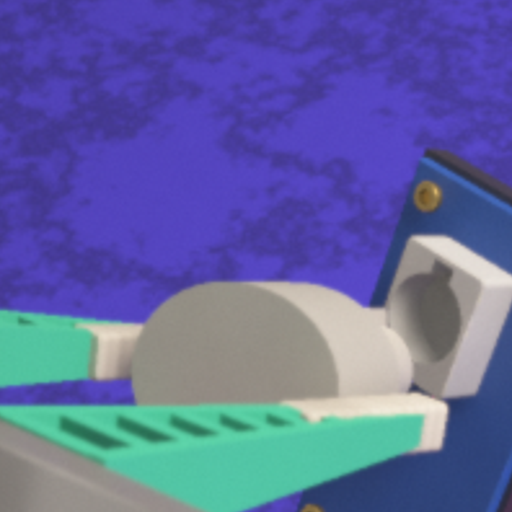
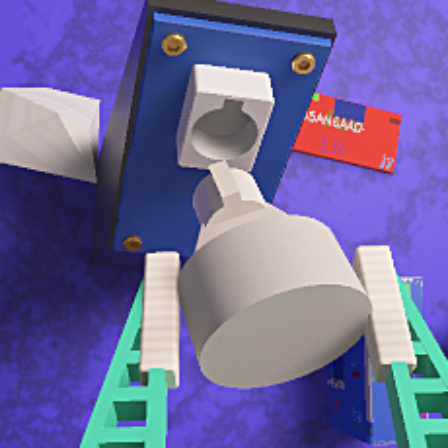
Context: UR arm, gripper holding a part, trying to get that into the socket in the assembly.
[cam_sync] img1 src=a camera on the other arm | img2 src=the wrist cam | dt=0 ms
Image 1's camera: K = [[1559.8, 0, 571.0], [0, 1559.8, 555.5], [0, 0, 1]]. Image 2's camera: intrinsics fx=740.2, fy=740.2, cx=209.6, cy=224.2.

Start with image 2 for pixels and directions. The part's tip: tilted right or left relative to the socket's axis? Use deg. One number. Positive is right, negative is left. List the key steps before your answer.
Tip at (223, 193)
30 mm back along its center line: (262, 282)
If it were straight, that would be at (234, 292)
The difference has a component of 29.1 px right
At about 4.68 px/mm, that's 29.1 / 4.68 = 6.2 mm
Its tail end leans asin(6.2 / 30) = 12° that way, so its tip points left
So: -12

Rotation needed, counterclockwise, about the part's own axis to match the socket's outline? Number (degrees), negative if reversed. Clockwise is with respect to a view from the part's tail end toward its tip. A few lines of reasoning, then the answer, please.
Across its tip, its midline runs from (194, 203) to (253, 183)
Matched to the socket, that would run from (194, 193) to (252, 192)
So it's rolled about 22° counterclockwise
So: -22

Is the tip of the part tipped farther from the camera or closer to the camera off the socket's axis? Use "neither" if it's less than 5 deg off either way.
neither

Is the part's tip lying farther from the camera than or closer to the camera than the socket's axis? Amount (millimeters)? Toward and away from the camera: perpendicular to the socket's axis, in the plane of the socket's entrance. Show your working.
Image 2: tip at (223, 193), socket at (224, 134)
Image 1: tip at (373, 368), socket at (424, 318)
Let g be the gap along the axis, d the offset away from image 2's camera, and s the offset to the right in image 2
s ≈ -1.7 mm
In image 2 it looks 13.9 mm out along the axis: 0.66 g + 0.76 d + 0.01 s = 13.9
In image 1 it looks 8.3 mm across the axis (down is positive): 0.98 d + 0.21 s = 8.3
Solving: g = 10.9 mm, d = 8.8 mm
So: Farther, 8.8 mm
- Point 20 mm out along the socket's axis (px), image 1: (352, 322)
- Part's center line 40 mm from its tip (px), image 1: (252, 379)
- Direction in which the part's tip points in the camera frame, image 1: [0.35, -0.15, 0.92]
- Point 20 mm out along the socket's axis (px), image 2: (231, 193)
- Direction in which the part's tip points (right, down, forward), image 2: [-0.26, -0.66, 0.70]
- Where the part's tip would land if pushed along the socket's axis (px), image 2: (220, 162)
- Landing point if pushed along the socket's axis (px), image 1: (412, 365)
